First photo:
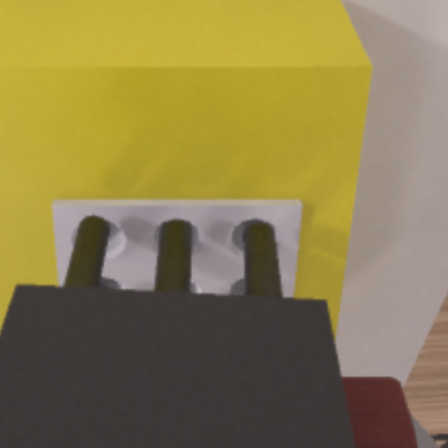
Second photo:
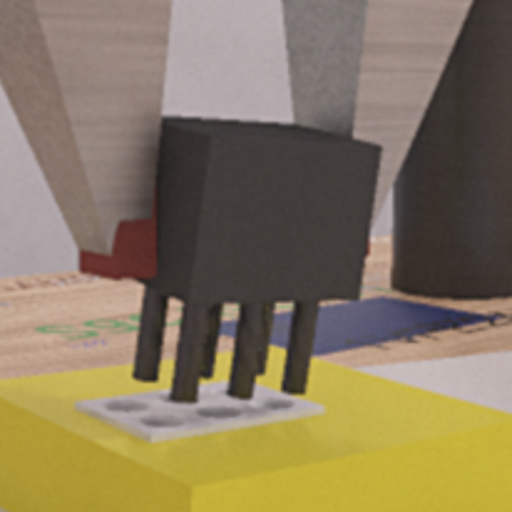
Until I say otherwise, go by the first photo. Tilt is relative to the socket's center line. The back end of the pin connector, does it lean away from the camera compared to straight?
No
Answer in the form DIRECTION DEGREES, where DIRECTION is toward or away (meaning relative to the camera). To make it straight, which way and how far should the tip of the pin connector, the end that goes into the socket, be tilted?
toward 6
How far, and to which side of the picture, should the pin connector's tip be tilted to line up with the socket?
4° to the left
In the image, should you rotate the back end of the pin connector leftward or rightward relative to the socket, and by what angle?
Rightward, 4°
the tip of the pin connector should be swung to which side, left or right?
left
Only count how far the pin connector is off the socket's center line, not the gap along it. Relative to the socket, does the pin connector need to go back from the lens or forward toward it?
Back from the lens, 5.7 mm.
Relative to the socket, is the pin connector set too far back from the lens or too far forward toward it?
Too far forward toward the lens, 5.7 mm.
